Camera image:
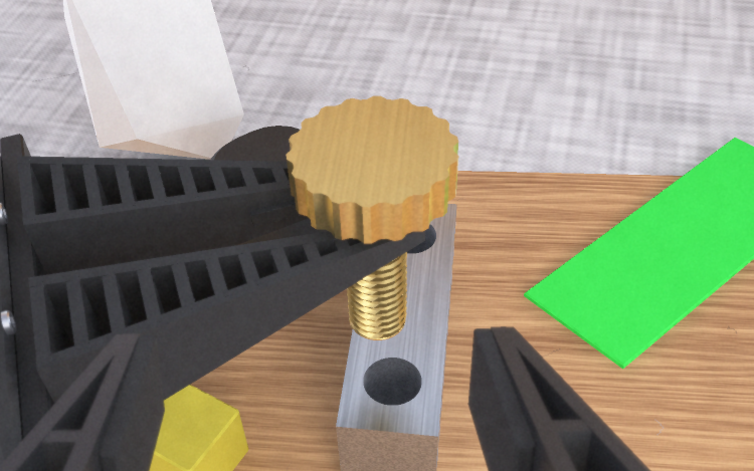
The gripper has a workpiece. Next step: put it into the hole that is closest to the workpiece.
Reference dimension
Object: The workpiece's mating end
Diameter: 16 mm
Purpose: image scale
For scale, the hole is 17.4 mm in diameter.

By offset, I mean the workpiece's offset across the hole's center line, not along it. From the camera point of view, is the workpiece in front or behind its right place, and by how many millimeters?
Behind, 2.3 mm

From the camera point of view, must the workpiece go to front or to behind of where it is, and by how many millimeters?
To front, 2.3 mm

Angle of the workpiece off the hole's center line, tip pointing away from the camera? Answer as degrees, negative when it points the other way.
0

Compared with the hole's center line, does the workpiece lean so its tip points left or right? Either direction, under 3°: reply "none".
none

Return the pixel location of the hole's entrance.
[392, 380]

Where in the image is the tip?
[377, 319]

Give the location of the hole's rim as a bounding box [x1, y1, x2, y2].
[363, 357, 421, 405]

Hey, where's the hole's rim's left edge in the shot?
[363, 381]

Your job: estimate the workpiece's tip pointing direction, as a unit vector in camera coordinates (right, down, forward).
[0.07, 0.65, 0.75]

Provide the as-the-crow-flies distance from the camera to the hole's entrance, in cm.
25.4 cm

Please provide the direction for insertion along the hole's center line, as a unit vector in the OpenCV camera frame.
[0.07, 0.65, 0.75]

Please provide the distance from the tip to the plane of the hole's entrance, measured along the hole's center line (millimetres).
26.0 mm

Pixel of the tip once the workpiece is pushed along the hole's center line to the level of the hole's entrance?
[379, 374]

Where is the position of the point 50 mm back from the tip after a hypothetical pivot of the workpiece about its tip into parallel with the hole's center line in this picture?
[373, 182]
